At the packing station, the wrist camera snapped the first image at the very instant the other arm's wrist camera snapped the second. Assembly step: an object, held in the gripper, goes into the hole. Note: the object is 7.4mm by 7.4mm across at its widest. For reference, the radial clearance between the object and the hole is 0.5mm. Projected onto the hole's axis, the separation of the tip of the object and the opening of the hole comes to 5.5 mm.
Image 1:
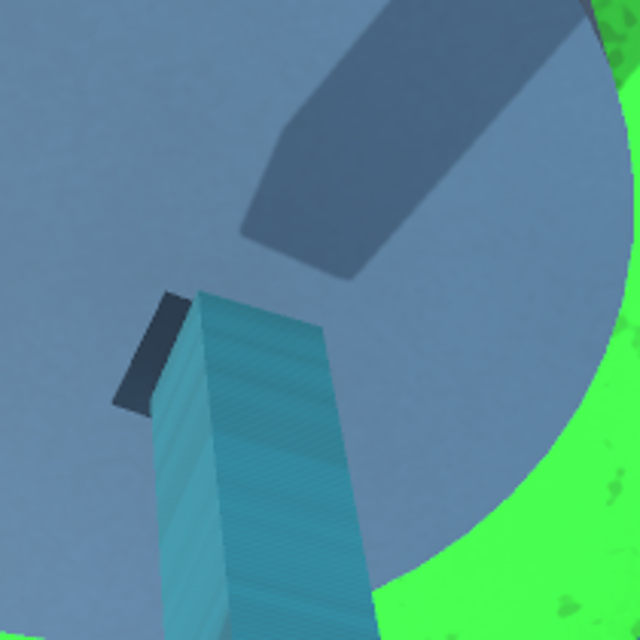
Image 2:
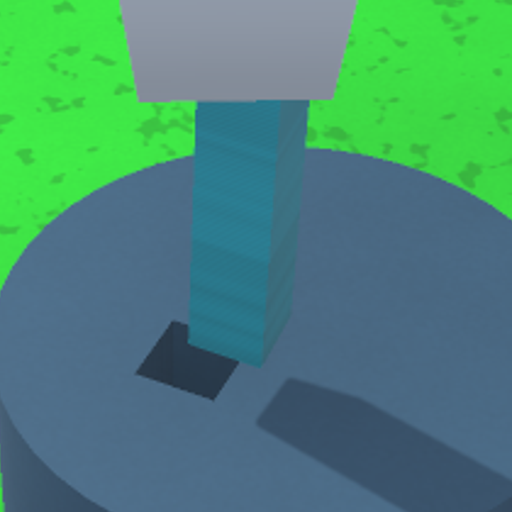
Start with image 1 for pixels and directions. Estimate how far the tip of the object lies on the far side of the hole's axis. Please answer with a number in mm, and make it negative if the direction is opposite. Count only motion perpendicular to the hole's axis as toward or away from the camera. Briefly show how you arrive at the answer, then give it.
Image 1: leading end at (235, 358), hole at (204, 372)
Image 2: leading end at (239, 333), hole at (192, 359)
Let g be the gap along the axis, d the offset away from image 1's camera, and s the offset to the right in image 1
s ≈ 1.8 mm
In image 1 it looks -0.8 mm out along the axis: 0.54 g + 0.84 d - 0.01 s = -0.8
In image 2 it looks 2.5 mm out along the axis: 0.72 g + 0.05 d - 0.69 s = 2.5
Solving: g = 5.5 mm, d = -4.5 mm
So: -4.5
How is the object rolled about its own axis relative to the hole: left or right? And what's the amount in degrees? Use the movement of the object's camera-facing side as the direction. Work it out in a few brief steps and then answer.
Across its leading end, its midline runs from (182, 342) to (288, 373)
Matched to the hole, that would run from (183, 341) to (287, 375)
So it's rolled about 2° left
So: 2° left
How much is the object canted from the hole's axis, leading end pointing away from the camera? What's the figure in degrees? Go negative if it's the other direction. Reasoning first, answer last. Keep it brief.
If it were straight, the object would be seen about 33° from end-on
It's seen about 32° from end-on
Its back end leans 33 - 32 = 1° towards the camera, so its leading end points away from the camera
So: +1
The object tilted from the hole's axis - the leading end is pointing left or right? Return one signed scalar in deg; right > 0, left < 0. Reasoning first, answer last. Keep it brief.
Leading end at (235, 358)
20 mm back along its center line: (261, 573)
If it were straight, that would be at (229, 581)
The difference has a component of 31.9 px right
At about 20.57 px/mm, that's 31.9 / 20.57 = 1.6 mm
Its back end leans asin(1.6 / 20) = 5° that way, so its leading end points left
So: -5
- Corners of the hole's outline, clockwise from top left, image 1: (165, 290), (298, 339), (241, 450), (110, 403)
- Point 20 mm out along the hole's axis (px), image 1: (193, 584)
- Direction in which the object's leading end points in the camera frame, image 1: [-0.14, -0.40, 0.91]
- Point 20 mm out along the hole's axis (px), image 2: (194, 201)
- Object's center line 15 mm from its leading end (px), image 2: (246, 220)
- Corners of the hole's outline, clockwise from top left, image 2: (172, 320), (250, 345), (213, 400), (134, 373)
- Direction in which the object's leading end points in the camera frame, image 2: [-0.01, 0.65, 0.76]
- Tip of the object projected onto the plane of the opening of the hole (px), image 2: (238, 375)
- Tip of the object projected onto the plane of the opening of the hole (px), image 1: (237, 306)
